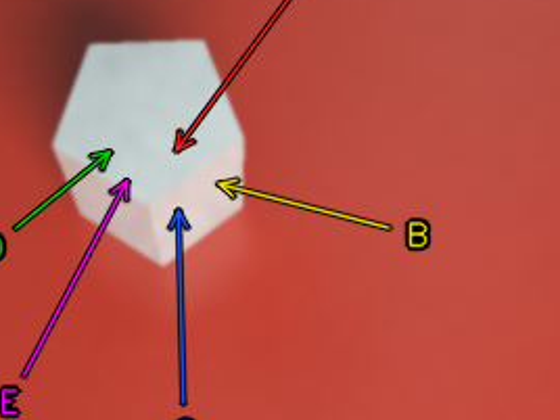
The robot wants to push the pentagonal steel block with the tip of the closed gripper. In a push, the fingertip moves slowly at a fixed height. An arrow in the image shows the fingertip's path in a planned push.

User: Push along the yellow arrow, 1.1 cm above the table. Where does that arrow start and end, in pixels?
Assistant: From (389, 227) to (219, 184)

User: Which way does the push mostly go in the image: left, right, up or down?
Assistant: left

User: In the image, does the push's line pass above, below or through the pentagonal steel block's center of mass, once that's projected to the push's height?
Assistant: Through it

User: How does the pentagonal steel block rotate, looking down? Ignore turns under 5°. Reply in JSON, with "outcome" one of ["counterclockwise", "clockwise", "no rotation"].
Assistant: {"outcome": "no rotation"}
